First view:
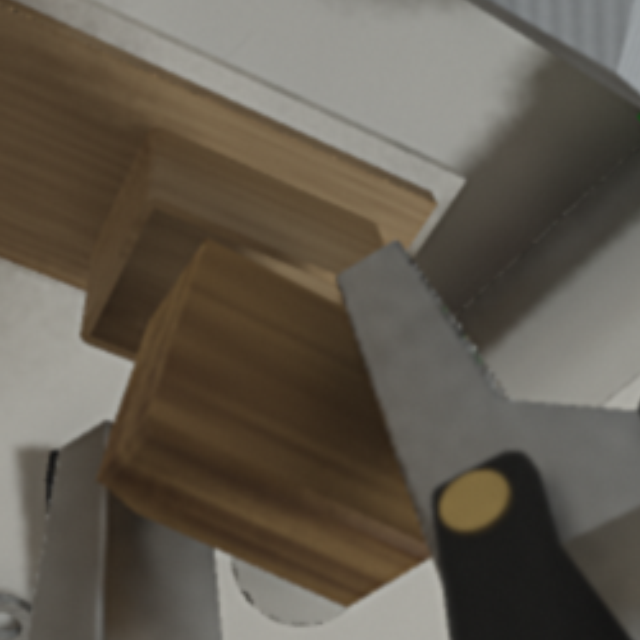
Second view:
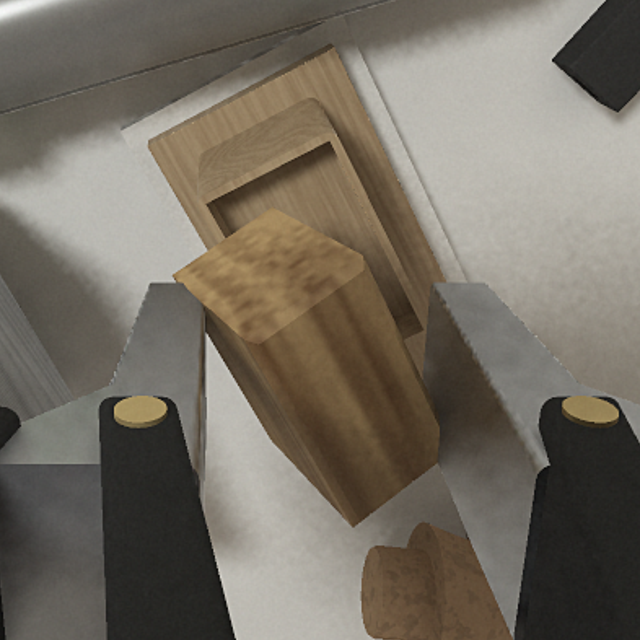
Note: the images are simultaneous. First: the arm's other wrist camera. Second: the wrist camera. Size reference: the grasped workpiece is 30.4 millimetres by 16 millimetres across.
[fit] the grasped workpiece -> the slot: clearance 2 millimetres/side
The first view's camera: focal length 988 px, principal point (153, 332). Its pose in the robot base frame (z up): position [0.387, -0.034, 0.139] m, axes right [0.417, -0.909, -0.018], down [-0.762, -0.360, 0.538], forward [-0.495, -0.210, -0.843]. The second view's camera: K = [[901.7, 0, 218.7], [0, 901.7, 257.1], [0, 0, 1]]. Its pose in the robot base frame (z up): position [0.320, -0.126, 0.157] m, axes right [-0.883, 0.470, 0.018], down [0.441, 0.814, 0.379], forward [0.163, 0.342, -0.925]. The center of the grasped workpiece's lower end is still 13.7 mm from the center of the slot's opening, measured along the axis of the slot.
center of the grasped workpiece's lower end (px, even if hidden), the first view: (299, 335)
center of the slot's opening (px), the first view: (243, 324)
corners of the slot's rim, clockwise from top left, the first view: (153, 207), (401, 313), (322, 427), (88, 336)
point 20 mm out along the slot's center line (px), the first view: (254, 420)
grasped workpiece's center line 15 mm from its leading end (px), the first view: (275, 442)
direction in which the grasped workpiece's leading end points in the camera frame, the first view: [0.25, -0.73, 0.63]
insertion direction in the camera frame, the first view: [0.02, -0.54, 0.84]
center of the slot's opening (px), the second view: (318, 269)
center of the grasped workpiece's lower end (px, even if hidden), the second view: (268, 326)
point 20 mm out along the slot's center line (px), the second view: (336, 328)
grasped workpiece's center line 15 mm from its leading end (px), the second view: (320, 367)
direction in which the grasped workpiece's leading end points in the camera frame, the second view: [-0.38, -0.28, 0.88]
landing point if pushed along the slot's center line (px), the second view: (262, 285)
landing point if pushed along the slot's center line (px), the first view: (287, 275)
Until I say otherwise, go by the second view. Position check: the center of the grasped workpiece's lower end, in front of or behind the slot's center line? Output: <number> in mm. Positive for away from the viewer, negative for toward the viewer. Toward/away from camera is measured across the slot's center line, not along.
0.7
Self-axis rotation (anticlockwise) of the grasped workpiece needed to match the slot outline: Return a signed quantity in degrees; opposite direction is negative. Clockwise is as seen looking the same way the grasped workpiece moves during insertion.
0
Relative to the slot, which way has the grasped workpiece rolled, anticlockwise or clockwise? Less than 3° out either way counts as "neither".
neither
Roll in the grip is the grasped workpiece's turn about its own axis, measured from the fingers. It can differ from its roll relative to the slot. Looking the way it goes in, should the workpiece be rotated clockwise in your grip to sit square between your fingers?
Yes
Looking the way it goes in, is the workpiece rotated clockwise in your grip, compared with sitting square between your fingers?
No
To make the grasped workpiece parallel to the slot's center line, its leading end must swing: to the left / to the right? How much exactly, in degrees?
22° right
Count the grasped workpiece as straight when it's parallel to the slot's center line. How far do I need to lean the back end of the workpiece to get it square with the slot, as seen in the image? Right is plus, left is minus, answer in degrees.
-22°
